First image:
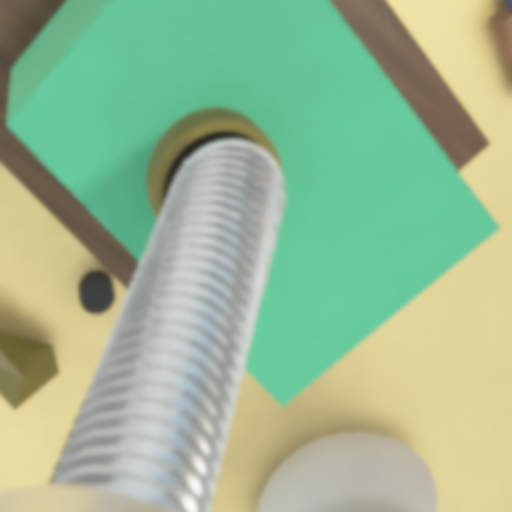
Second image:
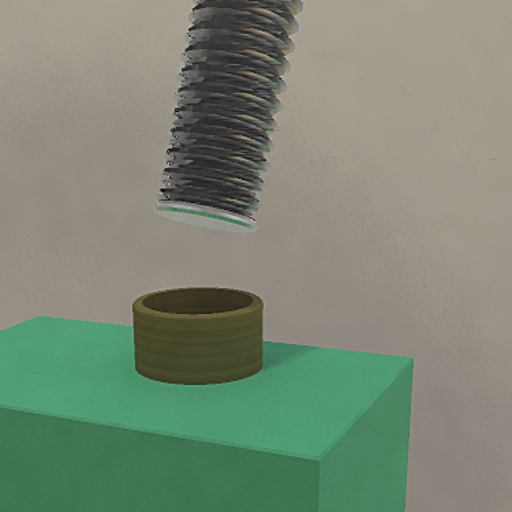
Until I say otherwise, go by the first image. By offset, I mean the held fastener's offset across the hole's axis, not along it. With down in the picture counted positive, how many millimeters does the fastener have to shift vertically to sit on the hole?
3.0 mm
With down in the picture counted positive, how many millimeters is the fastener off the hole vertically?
-3.0 mm
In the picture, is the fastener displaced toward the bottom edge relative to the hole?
No
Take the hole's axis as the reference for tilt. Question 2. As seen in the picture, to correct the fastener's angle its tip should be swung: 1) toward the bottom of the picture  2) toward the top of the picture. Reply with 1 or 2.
1
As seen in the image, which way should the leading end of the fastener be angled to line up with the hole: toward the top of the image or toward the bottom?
bottom
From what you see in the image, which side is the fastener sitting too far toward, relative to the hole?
The left
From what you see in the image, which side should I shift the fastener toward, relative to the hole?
The right
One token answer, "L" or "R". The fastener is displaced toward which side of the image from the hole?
L
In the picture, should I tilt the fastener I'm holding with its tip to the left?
Yes
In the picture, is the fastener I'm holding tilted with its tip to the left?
No
